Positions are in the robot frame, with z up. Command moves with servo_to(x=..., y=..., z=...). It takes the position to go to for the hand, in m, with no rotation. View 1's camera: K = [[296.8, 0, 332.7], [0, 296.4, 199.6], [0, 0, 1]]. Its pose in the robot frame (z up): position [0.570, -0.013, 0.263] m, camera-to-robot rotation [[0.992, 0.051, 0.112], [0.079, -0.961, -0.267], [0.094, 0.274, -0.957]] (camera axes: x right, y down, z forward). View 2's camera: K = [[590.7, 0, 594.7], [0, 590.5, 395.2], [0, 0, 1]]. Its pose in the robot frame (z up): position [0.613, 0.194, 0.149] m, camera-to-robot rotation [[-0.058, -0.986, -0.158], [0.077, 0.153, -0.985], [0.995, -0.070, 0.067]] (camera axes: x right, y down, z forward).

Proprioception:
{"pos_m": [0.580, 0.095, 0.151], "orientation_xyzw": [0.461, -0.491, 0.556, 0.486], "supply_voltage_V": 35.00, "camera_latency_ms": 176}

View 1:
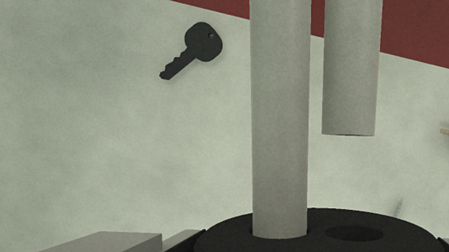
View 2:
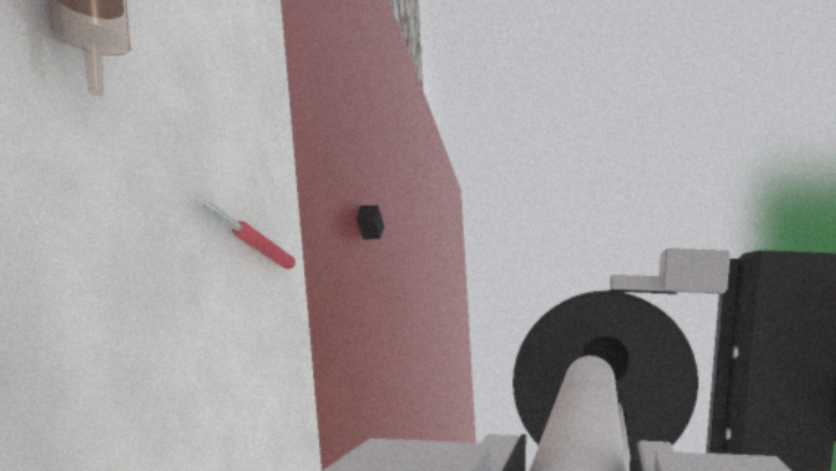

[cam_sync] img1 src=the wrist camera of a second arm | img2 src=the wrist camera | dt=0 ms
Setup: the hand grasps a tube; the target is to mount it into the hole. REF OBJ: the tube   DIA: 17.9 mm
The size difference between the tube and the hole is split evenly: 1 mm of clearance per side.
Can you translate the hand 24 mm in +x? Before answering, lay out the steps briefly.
Now at [0.580, 0.095, 0.151]
Move by [0.024, 0.000, 0.000]
x: 0.580 + 0.024 = 0.604
y: 0.095 + 0.000 = 0.095
z: 0.151 + 0.000 = 0.151
Answer: servo_to(x=0.604, y=0.095, z=0.151)
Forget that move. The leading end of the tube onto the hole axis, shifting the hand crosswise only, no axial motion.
servo_to(x=0.583, y=0.096, z=0.157)
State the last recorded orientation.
[0.461, -0.491, 0.556, 0.486]
